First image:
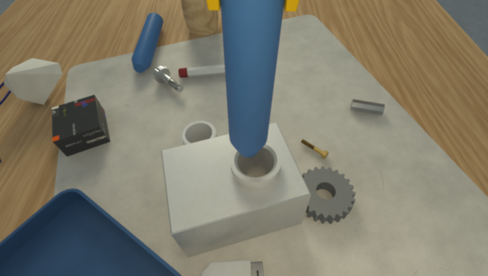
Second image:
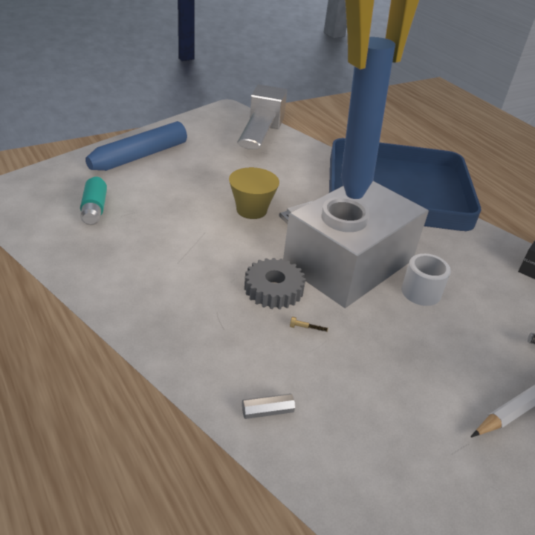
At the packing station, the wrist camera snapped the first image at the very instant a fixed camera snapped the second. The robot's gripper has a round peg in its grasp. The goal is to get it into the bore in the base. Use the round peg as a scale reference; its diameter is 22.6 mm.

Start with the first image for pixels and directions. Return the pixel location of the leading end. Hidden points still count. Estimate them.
(248, 149)
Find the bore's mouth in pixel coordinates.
(255, 159)
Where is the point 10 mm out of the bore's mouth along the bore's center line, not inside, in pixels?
(255, 150)
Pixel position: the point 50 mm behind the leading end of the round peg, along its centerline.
(249, 92)
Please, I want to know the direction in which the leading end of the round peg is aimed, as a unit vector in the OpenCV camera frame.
[0.00, 0.59, 0.81]
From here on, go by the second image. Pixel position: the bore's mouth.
(346, 209)
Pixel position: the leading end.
(354, 194)
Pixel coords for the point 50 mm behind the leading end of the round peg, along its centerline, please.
(363, 129)
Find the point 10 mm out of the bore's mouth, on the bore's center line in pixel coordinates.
(348, 197)
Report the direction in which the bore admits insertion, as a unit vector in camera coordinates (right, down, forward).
[-0.08, 0.76, 0.64]
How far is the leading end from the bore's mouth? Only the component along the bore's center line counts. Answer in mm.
11.7 mm
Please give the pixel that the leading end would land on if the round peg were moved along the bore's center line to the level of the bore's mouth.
(351, 208)
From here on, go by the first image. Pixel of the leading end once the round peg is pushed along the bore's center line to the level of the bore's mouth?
(248, 159)
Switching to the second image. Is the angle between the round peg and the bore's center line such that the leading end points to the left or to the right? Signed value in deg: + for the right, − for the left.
4
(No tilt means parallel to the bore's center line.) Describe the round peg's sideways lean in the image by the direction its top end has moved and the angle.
Left, 4°
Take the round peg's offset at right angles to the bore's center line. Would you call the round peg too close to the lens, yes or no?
No
